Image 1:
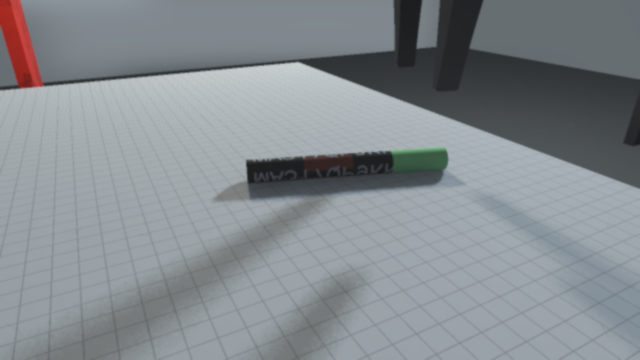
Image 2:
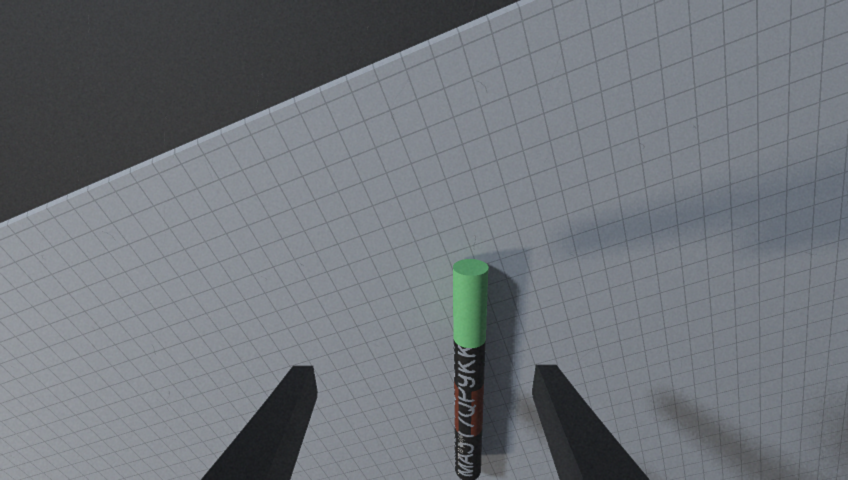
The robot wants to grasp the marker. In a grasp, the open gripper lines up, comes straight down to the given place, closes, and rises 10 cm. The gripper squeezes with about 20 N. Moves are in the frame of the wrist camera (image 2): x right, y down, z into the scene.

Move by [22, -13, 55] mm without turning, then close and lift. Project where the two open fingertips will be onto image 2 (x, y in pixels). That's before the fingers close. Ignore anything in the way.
[394, 310] and [545, 309]

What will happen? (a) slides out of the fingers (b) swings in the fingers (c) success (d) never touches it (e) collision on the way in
c
